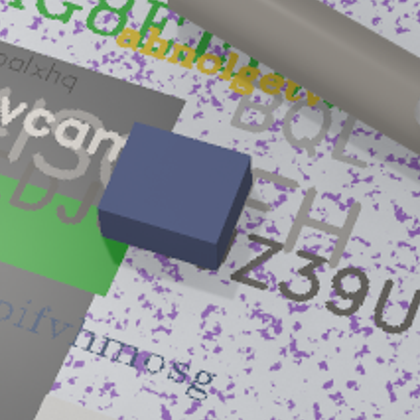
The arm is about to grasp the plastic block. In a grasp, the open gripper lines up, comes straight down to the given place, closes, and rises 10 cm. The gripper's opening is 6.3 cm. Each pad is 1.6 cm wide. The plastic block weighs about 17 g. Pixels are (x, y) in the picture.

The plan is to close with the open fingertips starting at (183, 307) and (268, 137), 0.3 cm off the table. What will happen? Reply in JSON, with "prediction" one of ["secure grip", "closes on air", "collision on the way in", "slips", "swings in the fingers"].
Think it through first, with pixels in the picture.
Way in: clear.
The fingers overlap it by 1.4 cm from their tips.
Width at the pads: 3.1 cm
Once gripped, the pads press on it head-on.
Weight: about 17 g
Center of mass: (176, 196), 1.5 cm horizontally from the middle of where it's gripped
The pads can hold that.
Answer: {"prediction": "secure grip"}
